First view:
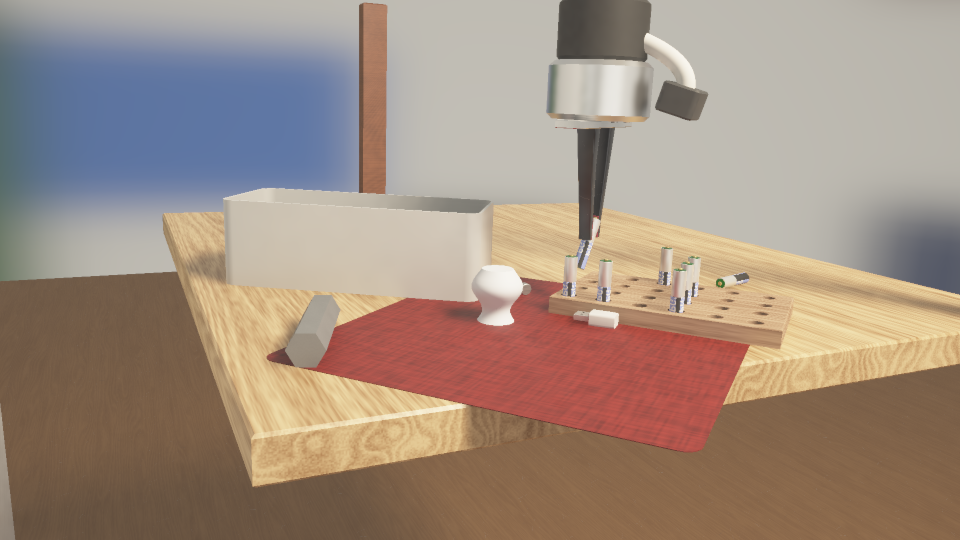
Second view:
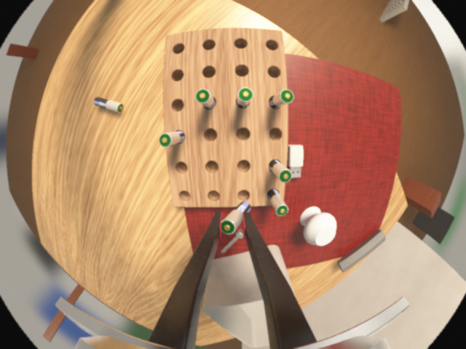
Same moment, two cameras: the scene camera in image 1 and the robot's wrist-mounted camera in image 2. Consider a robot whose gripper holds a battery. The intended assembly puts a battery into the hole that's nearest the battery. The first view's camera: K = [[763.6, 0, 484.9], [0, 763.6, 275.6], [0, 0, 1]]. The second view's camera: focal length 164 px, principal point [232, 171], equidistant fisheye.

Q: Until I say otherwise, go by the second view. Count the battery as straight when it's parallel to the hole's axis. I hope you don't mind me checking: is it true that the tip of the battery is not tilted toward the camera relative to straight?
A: Yes

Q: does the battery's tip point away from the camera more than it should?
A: yes

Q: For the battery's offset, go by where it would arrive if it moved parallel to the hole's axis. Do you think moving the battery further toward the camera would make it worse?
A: No

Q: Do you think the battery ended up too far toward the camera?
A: No

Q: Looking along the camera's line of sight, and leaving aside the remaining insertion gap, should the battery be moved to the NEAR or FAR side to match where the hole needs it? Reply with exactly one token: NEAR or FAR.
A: NEAR

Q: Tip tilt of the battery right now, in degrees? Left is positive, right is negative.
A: -17°

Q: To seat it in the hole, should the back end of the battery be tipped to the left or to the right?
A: right

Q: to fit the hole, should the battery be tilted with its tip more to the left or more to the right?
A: left
